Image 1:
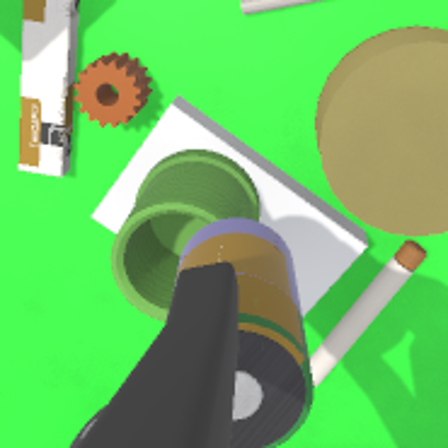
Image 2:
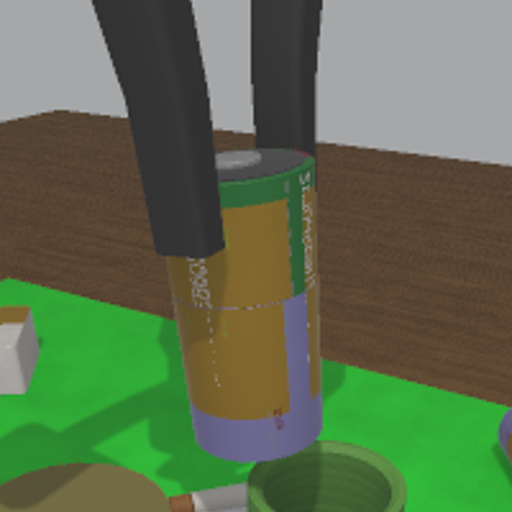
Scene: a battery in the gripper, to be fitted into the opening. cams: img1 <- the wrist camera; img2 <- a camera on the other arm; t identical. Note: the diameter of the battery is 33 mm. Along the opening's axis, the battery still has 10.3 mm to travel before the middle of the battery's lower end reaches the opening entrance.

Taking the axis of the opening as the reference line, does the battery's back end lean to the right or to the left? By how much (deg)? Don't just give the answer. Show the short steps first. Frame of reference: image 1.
Tip at (236, 271)
50 mm back along its center line: (234, 364)
If it were straight, that would be at (215, 370)
The difference has a component of 16.4 px to the right
At about 4.51 px/mm, that's 16.4 / 4.51 = 3.6 mm
Its back end leans asin(3.6 / 50) = 4° that way, so its tip points to the left
Answer: right, 4°
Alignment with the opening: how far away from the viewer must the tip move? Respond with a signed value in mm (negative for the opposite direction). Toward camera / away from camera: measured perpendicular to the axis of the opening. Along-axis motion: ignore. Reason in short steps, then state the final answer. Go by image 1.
Image 1: tip at (236, 271), opening at (176, 266)
Image 2: tip at (258, 428), opening at (326, 481)
Let g be the gap along the axis, d the offset away from image 1's camera, and s the offset to the right in image 1
s ≈ 17.3 mm
In image 1 it looks -4.8 mm out along the axis: 0.47 g + 0.88 d - 0.07 s = -4.8
In image 2 it looks 12.4 mm out along the axis: 0.82 g + 0.38 d + 0.44 s = 12.4
Solving: g = 10.3 mm, d = -9.6 mm
Answer: +9.6
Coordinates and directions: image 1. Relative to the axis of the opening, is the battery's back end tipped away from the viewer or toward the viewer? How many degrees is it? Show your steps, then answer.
Tip at (236, 271)
50 mm back along its center line: (234, 364)
If it were straight, that would be at (215, 370)
The difference has a component of 10.2 px toward the viewer
At about 3.8 px/mm, that's 10.2 / 3.8 = 2.7 mm
Its back end leans asin(2.7 / 50) = 3° that way, so its tip points away from the viewer
Answer: toward, 3°
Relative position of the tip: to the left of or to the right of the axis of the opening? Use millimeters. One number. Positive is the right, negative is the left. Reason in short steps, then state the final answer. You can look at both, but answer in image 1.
Tip at (236, 271), opening at (176, 266)
Gap along the axis ≈ 10.3 mm
Pushed straight in, it lands at (239, 255)
Its miss has a component of 57.4 px to the right
Scale that way ≈ 3.31 px/mm
Offset = 57.4 / 3.31 = 17.3 mm
Answer: +17.3
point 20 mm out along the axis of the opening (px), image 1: (164, 297)
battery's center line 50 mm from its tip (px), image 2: (238, 221)
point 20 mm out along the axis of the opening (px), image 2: (332, 413)
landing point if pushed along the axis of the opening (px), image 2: (258, 462)
